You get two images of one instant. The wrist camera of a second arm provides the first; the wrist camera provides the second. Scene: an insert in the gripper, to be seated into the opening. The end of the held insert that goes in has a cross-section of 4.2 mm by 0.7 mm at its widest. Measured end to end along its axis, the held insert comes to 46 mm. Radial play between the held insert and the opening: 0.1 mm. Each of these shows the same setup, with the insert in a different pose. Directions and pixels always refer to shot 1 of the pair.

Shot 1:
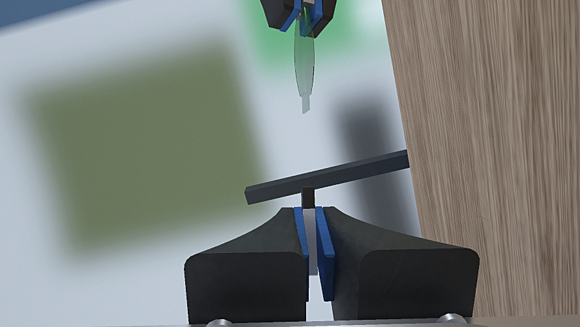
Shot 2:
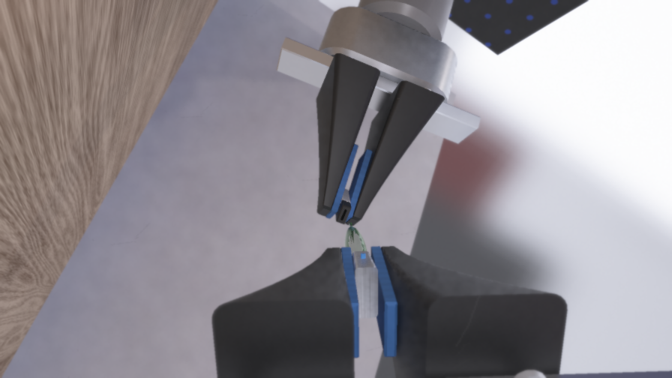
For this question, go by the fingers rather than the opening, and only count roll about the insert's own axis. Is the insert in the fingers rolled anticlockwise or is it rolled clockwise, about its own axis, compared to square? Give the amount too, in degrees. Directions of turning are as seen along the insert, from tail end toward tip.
0.0 degrees
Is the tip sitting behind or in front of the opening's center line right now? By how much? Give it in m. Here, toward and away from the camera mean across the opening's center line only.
0.0033 m in front
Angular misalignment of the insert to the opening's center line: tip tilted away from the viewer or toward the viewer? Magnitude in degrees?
3.0 degrees away
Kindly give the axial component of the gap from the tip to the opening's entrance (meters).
0.0225

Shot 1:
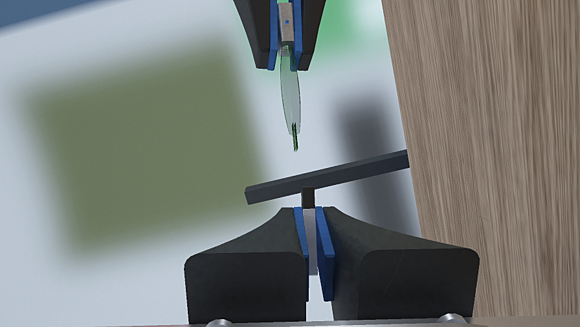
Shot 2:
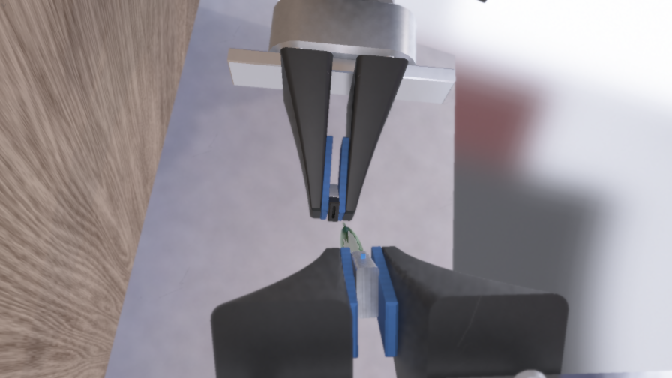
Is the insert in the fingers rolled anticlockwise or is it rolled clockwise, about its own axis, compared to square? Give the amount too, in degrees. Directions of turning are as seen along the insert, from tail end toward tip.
0.1 degrees anticlockwise
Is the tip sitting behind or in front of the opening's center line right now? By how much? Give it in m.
0.0009 m behind
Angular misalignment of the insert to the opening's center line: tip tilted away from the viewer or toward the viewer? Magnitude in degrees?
3.1 degrees away
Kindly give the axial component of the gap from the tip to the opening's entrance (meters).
0.0121

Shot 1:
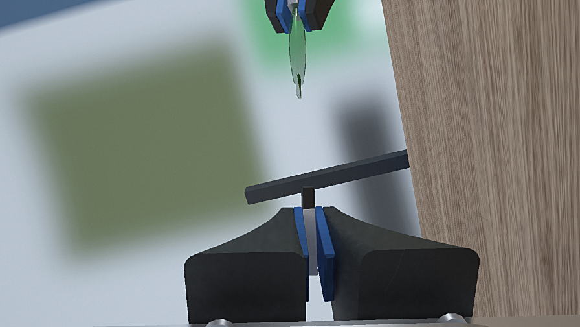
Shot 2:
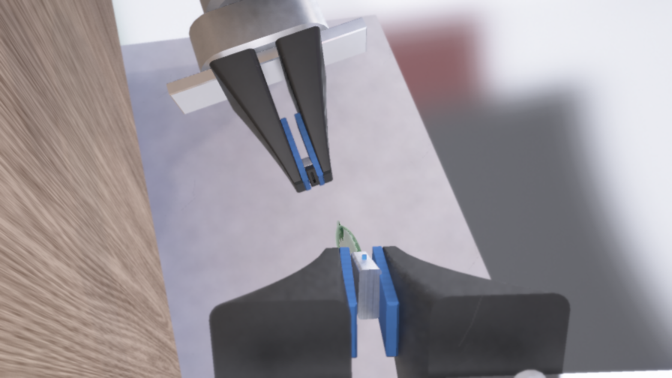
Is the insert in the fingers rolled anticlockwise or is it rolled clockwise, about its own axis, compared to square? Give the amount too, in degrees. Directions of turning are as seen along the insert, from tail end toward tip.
2.3 degrees clockwise
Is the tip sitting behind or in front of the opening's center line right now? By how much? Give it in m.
0.0092 m behind
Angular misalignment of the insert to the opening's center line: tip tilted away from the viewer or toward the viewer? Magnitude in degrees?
0.6 degrees toward
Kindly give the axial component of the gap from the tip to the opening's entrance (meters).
0.0336

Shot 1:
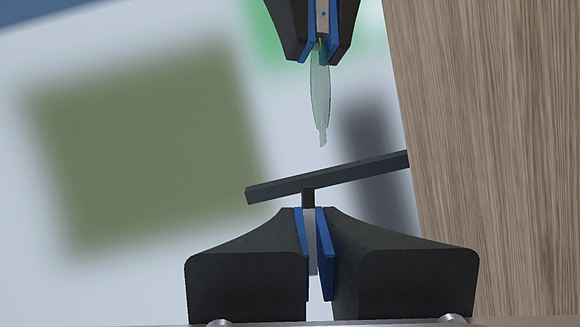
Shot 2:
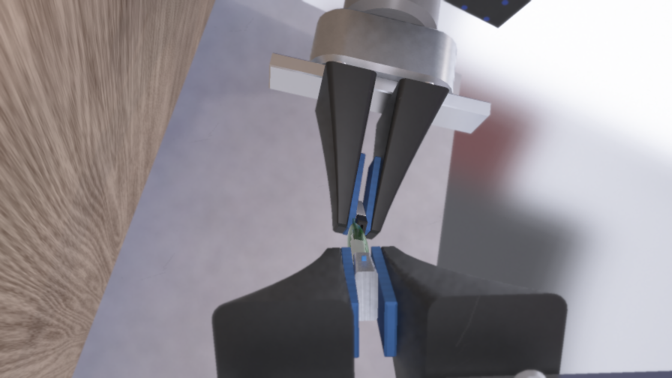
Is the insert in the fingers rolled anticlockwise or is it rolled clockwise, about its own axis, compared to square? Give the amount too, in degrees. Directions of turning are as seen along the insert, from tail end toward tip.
0.0 degrees
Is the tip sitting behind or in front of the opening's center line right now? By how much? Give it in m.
0.0052 m in front
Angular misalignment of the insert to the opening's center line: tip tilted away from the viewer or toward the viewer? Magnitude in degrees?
0.0 degrees
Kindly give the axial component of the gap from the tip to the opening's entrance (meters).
0.0112

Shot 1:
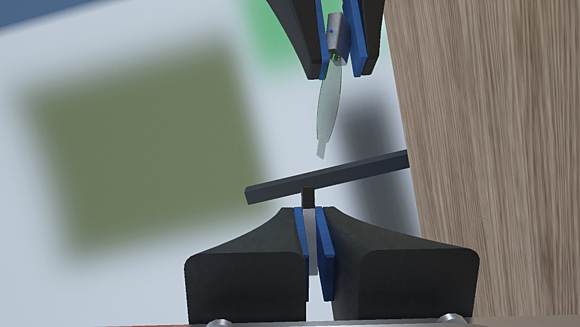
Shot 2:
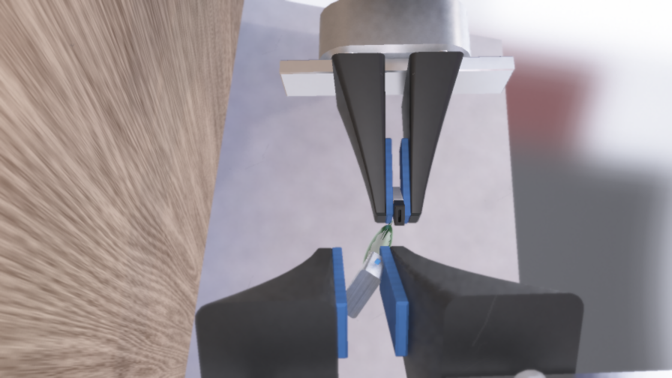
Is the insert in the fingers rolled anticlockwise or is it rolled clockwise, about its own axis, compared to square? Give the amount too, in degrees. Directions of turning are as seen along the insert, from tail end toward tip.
30.9 degrees clockwise
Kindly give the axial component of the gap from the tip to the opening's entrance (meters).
0.0094

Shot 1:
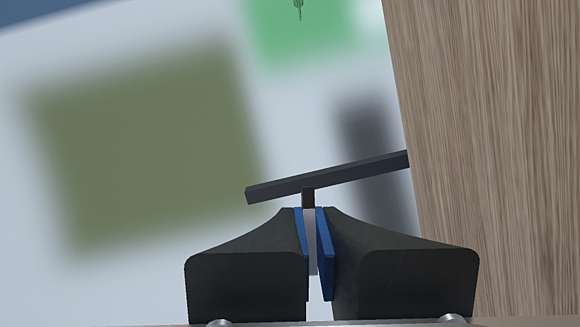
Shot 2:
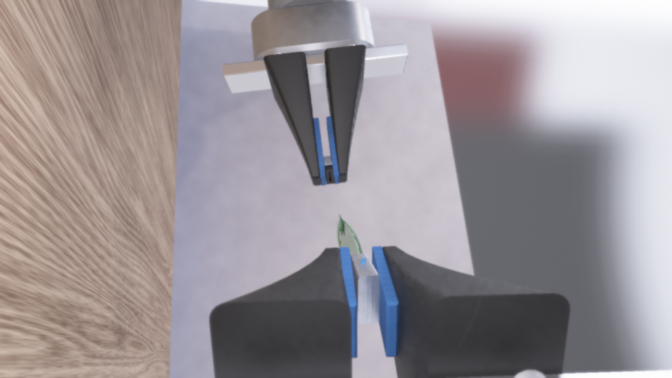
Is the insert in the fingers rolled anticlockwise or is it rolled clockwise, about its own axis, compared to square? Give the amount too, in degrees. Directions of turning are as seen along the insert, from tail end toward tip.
0.2 degrees clockwise
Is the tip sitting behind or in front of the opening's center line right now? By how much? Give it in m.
0.0012 m in front
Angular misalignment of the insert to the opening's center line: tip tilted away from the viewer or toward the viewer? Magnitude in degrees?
2.3 degrees toward
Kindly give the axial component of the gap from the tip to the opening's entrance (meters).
0.0569
